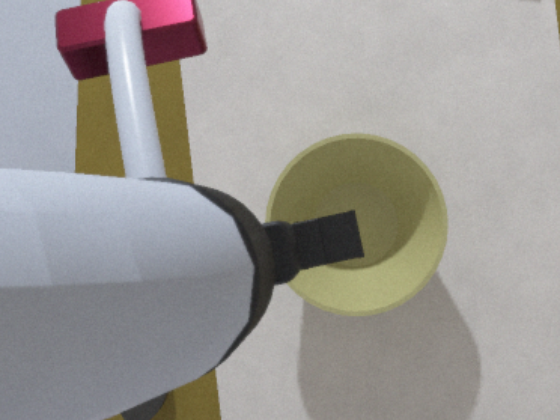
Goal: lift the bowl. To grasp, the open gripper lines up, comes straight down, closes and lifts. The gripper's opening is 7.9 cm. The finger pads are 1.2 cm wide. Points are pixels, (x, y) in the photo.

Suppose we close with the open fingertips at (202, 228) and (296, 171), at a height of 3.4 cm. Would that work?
No
